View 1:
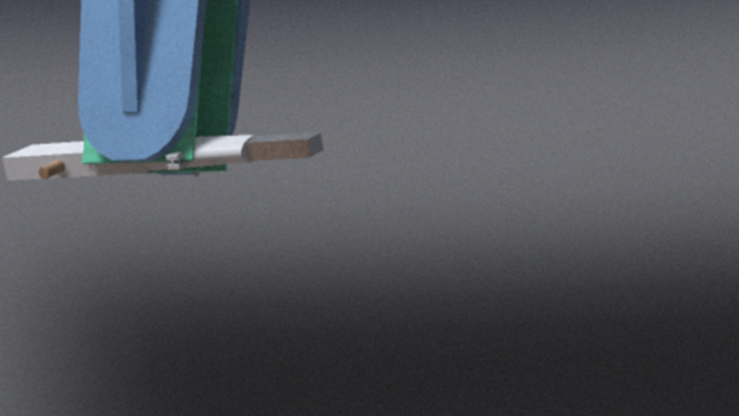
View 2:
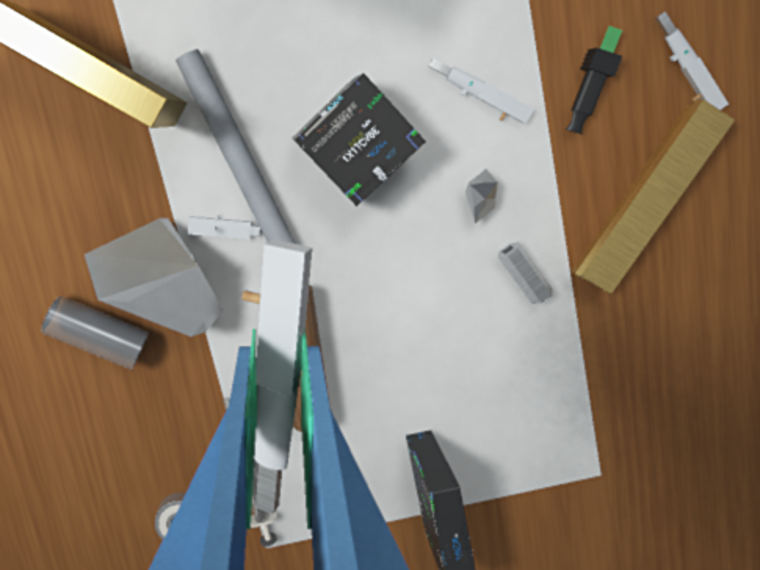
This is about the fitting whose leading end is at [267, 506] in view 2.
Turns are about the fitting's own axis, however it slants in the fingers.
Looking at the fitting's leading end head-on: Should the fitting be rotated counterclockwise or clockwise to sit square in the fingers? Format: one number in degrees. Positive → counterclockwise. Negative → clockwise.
-25

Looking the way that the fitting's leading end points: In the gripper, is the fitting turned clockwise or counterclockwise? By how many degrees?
clockwise, 25°
